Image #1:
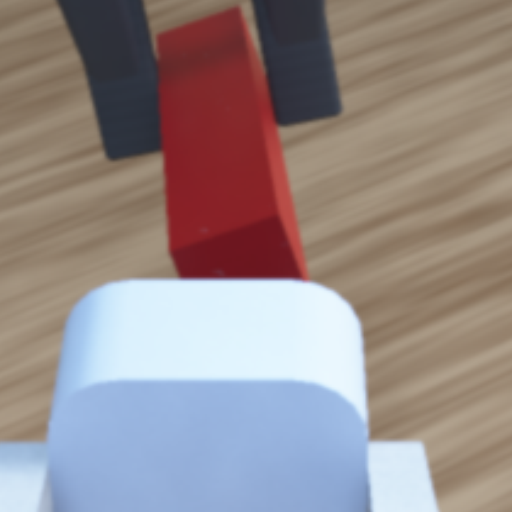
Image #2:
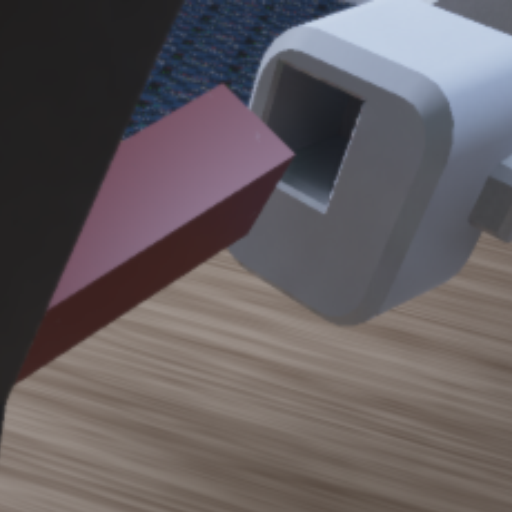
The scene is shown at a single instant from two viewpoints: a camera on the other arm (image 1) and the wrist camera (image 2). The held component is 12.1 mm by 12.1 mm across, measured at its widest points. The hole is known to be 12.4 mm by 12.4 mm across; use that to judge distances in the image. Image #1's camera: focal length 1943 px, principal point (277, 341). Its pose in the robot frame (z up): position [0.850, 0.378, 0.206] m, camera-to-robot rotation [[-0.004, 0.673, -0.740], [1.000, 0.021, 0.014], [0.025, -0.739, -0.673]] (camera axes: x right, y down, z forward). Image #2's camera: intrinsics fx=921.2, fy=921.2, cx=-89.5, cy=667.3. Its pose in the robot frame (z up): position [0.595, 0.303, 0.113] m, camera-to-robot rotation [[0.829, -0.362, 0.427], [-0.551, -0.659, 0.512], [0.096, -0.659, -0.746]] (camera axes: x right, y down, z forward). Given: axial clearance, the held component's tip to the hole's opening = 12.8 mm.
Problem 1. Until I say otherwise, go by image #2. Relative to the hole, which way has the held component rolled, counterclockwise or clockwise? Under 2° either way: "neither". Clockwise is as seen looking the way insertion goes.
Clockwise

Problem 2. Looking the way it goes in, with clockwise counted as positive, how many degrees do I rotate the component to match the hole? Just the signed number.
-19

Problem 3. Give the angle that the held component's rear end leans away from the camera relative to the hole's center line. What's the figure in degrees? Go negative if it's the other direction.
0

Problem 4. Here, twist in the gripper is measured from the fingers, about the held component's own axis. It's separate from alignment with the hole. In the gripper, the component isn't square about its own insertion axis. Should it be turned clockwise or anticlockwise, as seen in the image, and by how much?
anticlockwise, 8°

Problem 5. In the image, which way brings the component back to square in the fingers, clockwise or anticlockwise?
anticlockwise

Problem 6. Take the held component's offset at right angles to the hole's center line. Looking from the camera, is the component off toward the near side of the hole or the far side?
Near side

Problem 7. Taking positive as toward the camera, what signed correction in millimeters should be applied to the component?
-1 mm

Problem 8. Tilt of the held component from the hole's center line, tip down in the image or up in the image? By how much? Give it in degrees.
8° up
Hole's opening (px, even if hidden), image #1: (251, 359)
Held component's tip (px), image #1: (243, 282)
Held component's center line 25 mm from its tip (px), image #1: (230, 189)
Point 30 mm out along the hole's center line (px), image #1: (254, 207)
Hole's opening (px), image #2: (302, 137)
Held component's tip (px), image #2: (235, 161)
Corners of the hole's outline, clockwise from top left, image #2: (280, 64), (360, 102), (323, 207), (251, 167)
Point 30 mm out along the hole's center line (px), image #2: (118, 209)
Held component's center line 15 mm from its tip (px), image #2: (145, 217)
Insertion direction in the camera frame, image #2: [0.83, -0.46, 0.31]
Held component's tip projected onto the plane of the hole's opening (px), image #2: (310, 132)
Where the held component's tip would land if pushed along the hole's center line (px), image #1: (241, 351)

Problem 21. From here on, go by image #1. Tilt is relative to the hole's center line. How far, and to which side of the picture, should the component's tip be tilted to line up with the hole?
4° to the left

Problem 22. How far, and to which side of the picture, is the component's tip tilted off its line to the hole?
4° to the right
